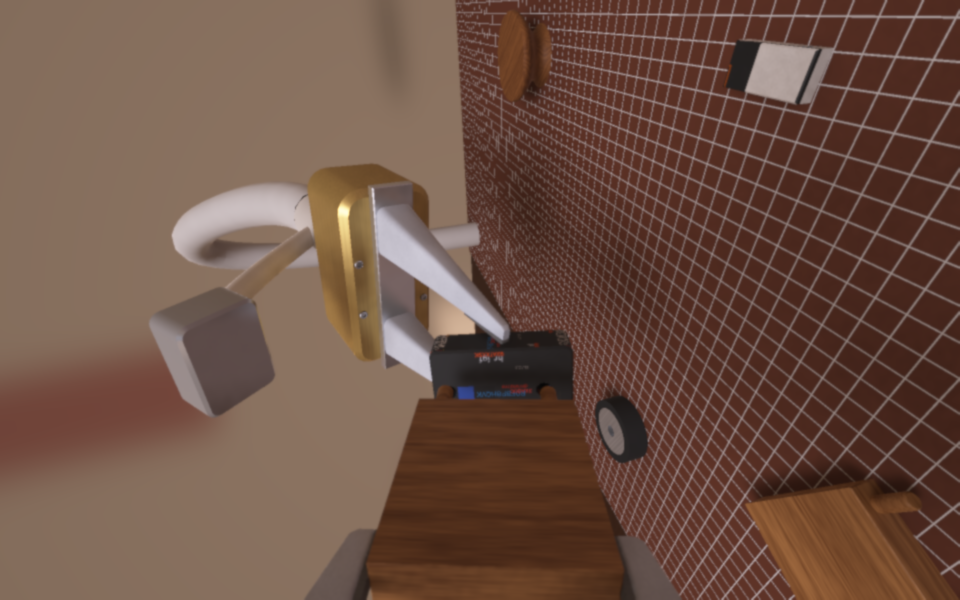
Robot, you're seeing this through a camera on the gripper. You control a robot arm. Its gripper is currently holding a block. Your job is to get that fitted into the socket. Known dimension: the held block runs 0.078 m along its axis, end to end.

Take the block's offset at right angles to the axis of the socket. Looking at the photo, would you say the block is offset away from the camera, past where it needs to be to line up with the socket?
No
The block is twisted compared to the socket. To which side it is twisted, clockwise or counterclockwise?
Clockwise
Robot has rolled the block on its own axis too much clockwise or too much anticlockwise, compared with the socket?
clockwise
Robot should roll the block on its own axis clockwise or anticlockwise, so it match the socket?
anticlockwise
